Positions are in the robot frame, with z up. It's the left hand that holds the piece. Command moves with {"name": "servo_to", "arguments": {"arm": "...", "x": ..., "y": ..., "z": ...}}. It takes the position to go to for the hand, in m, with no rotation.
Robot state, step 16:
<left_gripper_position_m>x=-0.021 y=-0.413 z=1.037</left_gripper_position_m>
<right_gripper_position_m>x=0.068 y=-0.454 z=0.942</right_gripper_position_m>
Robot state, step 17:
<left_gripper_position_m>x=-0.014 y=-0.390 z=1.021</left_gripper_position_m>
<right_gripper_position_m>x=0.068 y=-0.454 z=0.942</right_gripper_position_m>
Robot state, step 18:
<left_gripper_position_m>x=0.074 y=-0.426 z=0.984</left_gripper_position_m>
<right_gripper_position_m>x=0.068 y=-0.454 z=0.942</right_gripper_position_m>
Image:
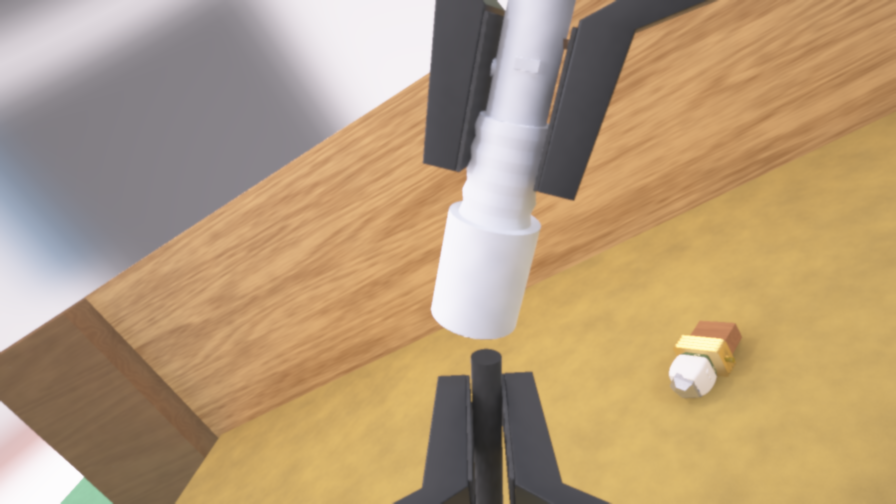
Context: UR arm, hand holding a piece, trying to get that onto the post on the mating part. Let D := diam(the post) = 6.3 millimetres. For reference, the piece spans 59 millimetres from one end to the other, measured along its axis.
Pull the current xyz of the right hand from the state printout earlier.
x=0.068 y=-0.454 z=0.942
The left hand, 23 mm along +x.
{"name": "servo_to", "arguments": {"arm": "left", "x": 0.097, "y": -0.426, "z": 0.984}}
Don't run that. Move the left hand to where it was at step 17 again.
{"name": "servo_to", "arguments": {"arm": "left", "x": -0.014, "y": -0.390, "z": 1.021}}
